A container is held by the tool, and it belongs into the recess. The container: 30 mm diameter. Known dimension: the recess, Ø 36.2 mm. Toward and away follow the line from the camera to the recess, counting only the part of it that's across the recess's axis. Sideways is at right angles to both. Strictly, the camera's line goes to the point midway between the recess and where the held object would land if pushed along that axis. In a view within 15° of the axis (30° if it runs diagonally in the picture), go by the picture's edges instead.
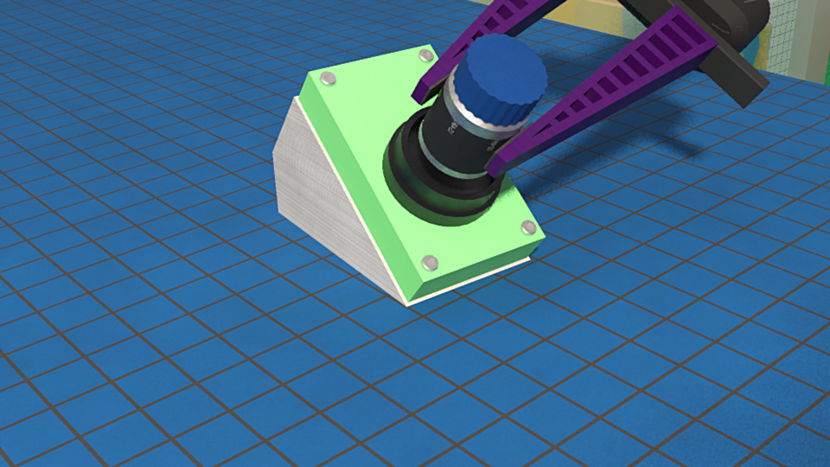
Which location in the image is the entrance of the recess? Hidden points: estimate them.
[454, 151]
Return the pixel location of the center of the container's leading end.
[456, 146]
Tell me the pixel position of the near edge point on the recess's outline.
[433, 183]
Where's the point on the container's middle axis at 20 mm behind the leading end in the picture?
[477, 114]
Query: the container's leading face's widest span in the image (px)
72 px
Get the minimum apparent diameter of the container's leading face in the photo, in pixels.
55 px
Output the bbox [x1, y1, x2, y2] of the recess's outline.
[408, 110, 500, 193]
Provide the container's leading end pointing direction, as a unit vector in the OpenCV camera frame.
[-0.33, 0.47, 0.82]
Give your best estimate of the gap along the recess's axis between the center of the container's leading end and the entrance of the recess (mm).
5.4 mm
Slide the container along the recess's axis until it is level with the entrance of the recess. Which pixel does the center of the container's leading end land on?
[450, 154]
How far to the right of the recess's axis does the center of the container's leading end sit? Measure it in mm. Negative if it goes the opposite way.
-0.5
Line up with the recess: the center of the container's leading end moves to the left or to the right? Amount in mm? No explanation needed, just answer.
Right, 0.5 mm
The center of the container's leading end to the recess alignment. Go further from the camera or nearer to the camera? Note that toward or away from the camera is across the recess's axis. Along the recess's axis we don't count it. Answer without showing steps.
Further
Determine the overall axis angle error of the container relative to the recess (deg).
0.0 degrees
